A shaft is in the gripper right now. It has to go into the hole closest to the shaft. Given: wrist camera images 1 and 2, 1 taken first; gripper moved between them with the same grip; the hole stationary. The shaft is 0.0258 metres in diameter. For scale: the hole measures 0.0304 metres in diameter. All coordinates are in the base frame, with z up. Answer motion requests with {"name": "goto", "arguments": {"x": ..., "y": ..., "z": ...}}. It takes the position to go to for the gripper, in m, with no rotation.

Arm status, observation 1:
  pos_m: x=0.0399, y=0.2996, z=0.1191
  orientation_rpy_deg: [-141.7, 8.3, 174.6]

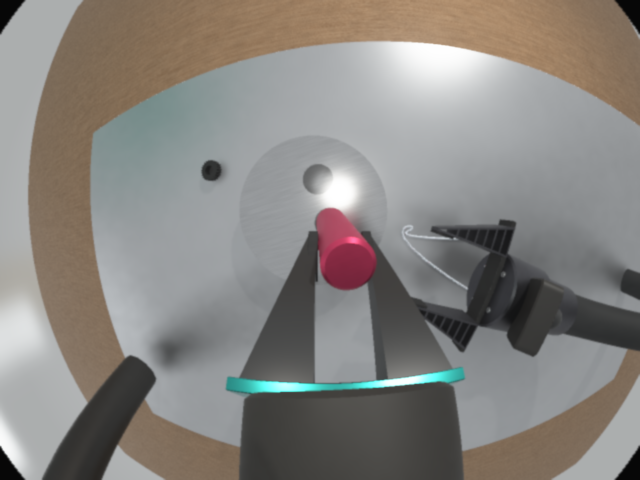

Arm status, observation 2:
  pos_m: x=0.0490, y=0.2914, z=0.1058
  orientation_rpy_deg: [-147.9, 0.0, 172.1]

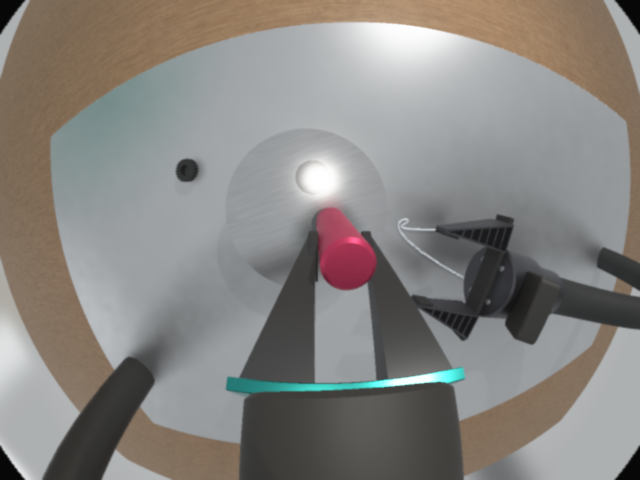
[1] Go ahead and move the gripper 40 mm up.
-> {"name": "goto", "arguments": {"x": 0.0490, "y": 0.2914, "z": 0.1458}}

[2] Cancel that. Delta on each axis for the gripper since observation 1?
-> x=0.0091, y=-0.0082, z=-0.0133
